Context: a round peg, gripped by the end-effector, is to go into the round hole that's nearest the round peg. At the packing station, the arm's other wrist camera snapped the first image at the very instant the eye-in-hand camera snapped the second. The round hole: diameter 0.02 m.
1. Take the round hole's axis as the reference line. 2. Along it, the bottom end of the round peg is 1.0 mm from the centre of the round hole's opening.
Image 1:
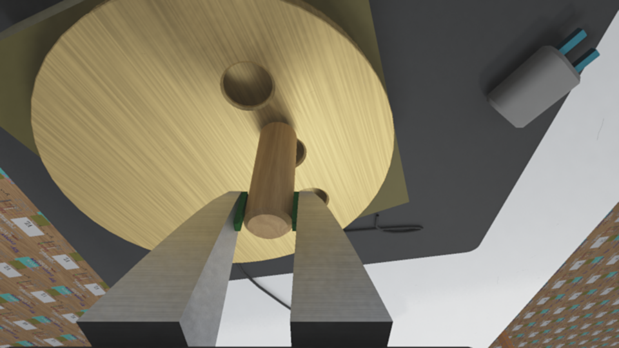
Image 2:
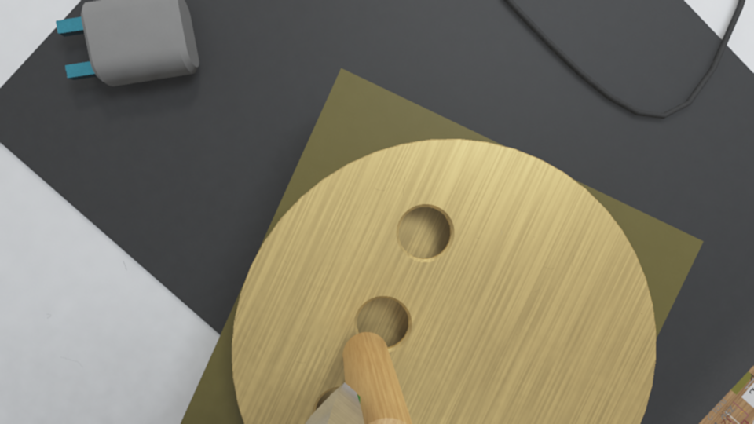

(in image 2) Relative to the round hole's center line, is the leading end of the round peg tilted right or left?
left
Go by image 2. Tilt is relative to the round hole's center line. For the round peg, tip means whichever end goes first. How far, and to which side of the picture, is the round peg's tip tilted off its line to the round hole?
5° to the left
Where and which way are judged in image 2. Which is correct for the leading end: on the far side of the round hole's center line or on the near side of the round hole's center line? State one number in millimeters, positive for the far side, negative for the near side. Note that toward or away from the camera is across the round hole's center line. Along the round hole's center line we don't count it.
9.2
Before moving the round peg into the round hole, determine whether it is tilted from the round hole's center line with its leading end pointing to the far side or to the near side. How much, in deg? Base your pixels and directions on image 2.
near side, 5°
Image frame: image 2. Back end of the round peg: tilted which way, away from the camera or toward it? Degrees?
Away from the camera, 5°
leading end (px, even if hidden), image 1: [278, 135]
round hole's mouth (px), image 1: [284, 153]
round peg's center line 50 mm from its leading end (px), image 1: [268, 221]
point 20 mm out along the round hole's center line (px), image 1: [287, 182]
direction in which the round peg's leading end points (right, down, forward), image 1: [0.00, -0.68, 0.73]
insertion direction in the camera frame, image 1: [-0.12, -0.67, 0.73]
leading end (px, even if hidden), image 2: [365, 351]
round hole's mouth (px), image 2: [383, 324]
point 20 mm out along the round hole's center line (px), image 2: [386, 345]
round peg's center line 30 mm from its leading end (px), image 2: [374, 399]
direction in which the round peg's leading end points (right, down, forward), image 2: [-0.13, -0.13, 0.98]
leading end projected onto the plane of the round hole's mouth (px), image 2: [365, 350]
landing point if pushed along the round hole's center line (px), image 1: [278, 134]
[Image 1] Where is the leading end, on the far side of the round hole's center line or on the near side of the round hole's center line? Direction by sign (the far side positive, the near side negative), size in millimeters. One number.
-11.8
